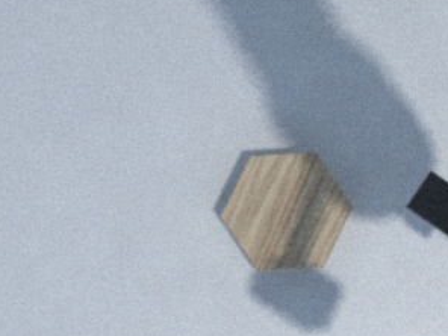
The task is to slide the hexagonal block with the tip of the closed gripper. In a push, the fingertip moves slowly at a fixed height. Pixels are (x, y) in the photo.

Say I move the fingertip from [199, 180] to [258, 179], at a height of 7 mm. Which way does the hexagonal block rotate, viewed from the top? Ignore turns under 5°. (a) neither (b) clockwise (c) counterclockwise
b
